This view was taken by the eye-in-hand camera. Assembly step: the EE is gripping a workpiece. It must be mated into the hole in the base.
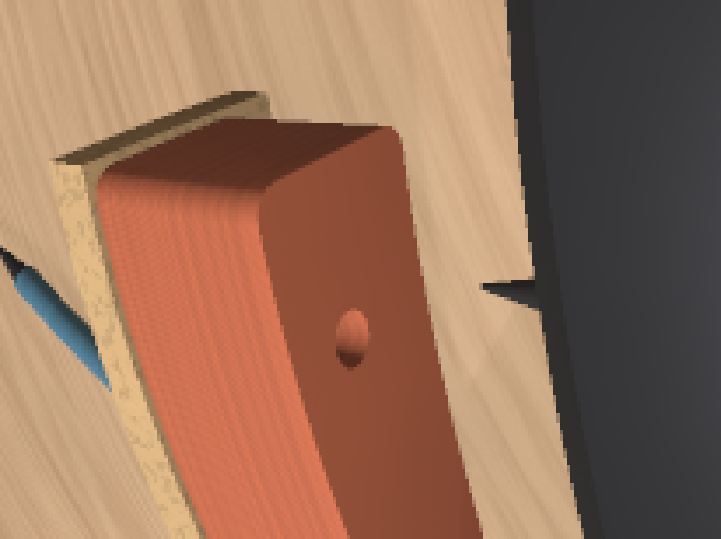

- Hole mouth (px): [352, 339]
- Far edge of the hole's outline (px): [368, 341]
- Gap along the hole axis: 15.9 mm
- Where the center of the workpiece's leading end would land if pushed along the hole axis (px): [379, 274]
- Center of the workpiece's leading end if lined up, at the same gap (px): [457, 356]
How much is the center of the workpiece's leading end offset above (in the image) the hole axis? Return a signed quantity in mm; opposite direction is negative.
8.8
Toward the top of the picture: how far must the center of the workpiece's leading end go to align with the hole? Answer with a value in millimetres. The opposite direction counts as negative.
-8.8
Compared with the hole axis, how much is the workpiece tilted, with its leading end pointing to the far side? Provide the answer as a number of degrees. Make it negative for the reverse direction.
1
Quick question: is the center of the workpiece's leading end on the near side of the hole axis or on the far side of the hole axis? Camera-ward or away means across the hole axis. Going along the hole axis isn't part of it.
Far side
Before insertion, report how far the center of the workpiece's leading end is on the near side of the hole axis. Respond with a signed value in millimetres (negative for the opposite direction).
-4.9
